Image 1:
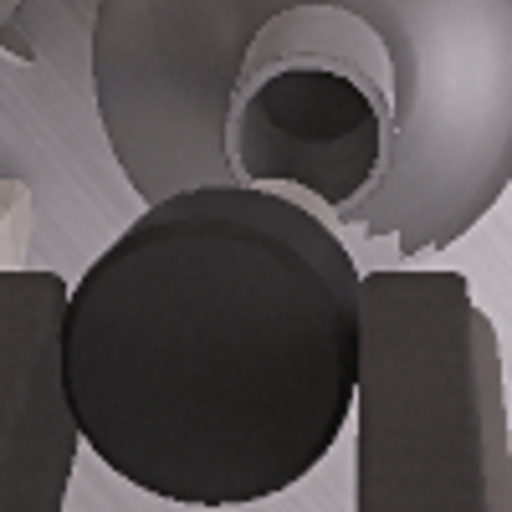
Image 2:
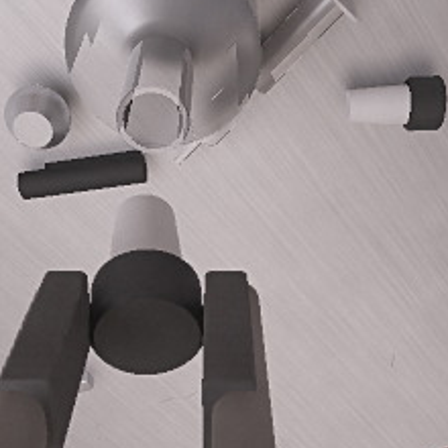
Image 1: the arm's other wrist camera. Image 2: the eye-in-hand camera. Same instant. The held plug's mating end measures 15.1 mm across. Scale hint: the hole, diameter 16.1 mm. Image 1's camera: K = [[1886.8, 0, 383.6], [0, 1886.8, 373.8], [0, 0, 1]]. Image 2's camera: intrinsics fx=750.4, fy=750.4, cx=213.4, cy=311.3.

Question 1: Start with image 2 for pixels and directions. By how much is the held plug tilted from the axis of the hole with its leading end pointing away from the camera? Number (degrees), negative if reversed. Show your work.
If it were straight, the held plug would be seen about 33° from end-on
It's seen about 35° from end-on
Its tail end leans 35 - 33 = 2° away from the camera, so its leading end points toward the camera
Answer: -2
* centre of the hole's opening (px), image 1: [308, 139]
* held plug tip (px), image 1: [274, 250]
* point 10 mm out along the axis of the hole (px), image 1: [305, 159]
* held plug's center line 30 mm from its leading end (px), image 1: [219, 342]
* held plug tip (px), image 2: [145, 219]
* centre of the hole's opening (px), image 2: [153, 121]
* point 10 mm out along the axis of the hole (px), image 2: [150, 139]
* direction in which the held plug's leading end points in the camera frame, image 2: [-0.08, -0.67, 0.74]
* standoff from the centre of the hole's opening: 47.2 mm
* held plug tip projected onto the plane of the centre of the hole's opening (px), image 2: [159, 121]
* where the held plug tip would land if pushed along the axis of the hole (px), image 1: [294, 138]
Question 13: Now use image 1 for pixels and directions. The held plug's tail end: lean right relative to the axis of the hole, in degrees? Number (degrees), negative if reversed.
-5
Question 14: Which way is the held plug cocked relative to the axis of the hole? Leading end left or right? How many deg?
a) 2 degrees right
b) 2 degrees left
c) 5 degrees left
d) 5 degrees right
d
